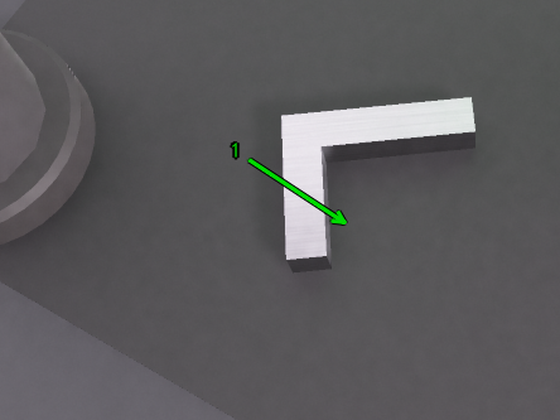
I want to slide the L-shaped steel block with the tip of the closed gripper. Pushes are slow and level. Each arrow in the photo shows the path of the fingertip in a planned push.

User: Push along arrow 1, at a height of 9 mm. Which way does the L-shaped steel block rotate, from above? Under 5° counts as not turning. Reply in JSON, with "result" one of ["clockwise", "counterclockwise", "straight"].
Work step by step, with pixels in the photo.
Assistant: The push goes from (250, 160) to (344, 222).
In the photo, it goes mostly right.
The center of mass is at (353, 160).
The push's line passes below the center of mass.
Pushing right, below the center of mass, turns it counterclockwise.
Answer: {"result": "counterclockwise"}
